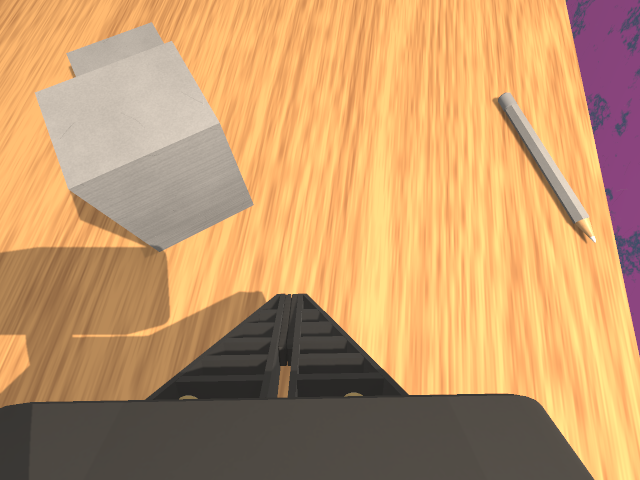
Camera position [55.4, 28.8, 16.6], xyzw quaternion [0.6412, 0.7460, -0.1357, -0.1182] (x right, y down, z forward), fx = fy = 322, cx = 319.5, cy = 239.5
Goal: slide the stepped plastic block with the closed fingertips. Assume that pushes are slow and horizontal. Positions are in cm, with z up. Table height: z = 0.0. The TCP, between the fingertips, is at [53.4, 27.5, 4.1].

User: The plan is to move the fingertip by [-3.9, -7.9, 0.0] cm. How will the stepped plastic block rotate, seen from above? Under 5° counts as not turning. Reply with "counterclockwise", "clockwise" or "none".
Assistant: clockwise
